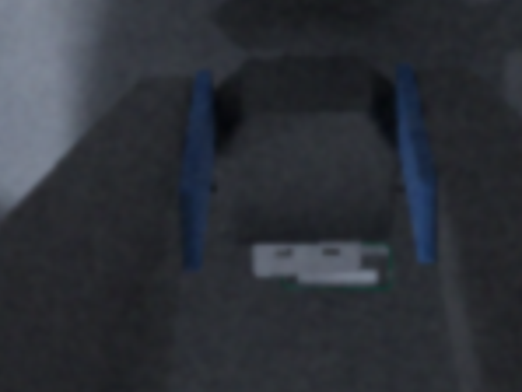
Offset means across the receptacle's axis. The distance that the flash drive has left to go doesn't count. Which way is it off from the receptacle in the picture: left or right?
Left
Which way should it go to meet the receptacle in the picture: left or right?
Right
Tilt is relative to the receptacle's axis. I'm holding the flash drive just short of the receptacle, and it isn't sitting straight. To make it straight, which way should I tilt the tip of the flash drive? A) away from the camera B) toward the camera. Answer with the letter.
A
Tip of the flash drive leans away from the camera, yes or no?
No
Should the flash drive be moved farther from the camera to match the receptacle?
Yes
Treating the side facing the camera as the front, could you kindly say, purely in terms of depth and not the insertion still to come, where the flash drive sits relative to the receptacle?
In front of it
